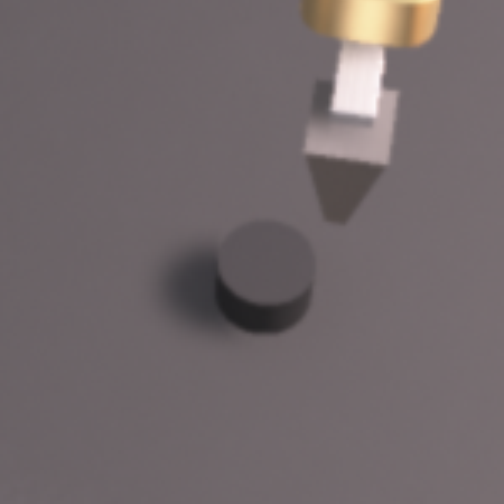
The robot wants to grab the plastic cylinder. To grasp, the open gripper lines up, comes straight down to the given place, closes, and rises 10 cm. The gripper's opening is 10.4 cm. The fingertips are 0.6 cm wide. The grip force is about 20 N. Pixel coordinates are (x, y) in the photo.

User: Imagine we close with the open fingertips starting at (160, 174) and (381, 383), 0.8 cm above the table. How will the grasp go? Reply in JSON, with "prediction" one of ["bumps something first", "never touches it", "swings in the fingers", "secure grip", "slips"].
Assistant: {"prediction": "secure grip"}
